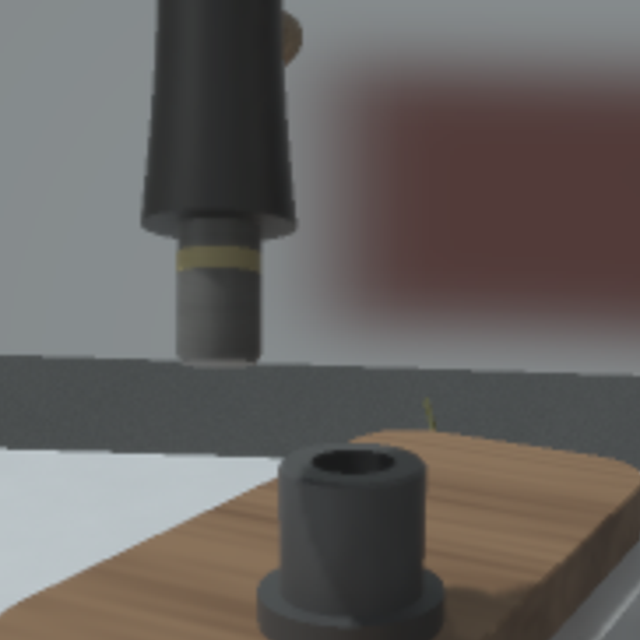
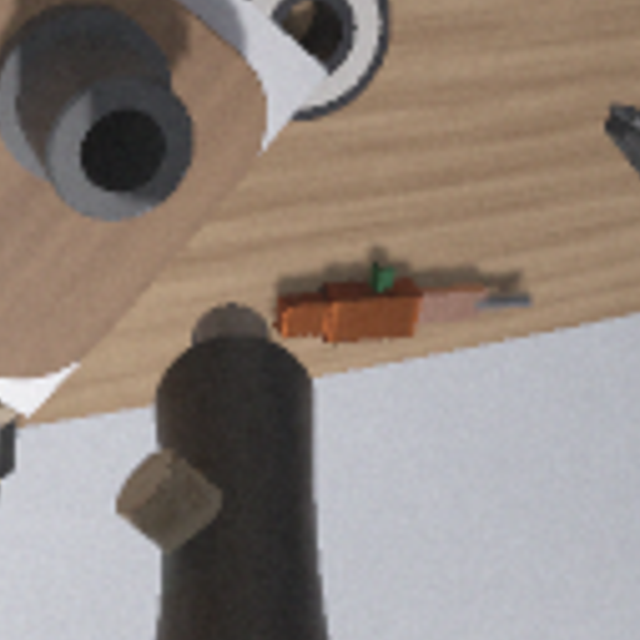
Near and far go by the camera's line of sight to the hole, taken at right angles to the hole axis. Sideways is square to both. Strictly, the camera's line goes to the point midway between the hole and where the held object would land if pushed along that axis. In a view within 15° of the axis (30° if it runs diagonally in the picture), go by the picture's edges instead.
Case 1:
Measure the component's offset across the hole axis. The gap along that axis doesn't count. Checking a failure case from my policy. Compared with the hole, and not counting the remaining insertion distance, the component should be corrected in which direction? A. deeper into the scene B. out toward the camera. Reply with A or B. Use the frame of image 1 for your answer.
A

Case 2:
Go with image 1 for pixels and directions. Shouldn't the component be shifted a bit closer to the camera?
No

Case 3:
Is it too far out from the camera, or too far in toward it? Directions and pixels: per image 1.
Too far in toward the camera, 8.7 mm.

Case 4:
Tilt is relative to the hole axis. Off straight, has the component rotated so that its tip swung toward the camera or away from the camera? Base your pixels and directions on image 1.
Toward the camera

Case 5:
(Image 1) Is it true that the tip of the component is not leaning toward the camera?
No

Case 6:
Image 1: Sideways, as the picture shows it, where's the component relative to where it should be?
Too far left
